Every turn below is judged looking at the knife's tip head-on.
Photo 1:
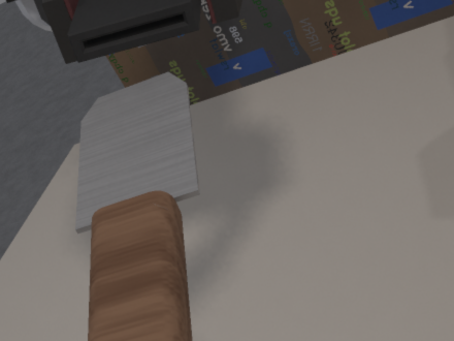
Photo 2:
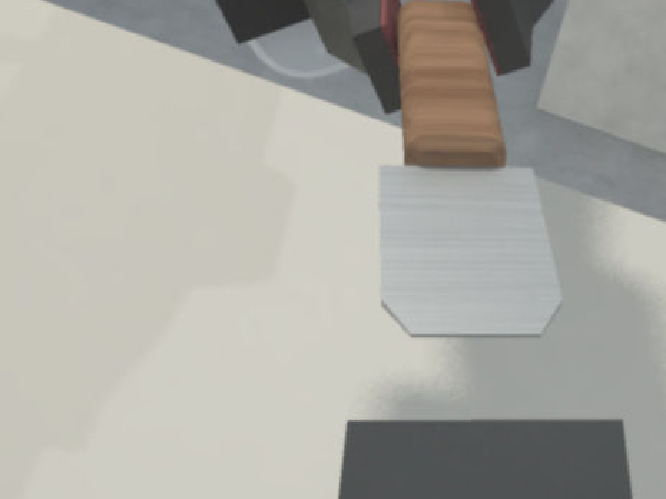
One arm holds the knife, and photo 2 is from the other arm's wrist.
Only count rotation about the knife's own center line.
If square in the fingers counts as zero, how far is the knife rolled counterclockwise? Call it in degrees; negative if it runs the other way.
-22

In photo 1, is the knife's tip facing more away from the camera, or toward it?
away
